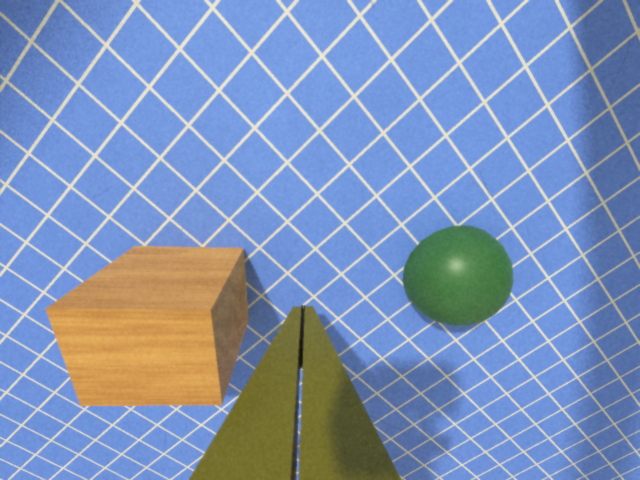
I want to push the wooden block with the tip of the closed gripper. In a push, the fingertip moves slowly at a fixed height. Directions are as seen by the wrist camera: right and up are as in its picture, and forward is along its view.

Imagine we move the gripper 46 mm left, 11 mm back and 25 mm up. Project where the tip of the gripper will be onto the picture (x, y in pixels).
(217, 272)

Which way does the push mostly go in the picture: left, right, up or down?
left

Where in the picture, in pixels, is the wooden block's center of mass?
(173, 316)

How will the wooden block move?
It slides, and turns counterclockwise by about 15° (seen from above).
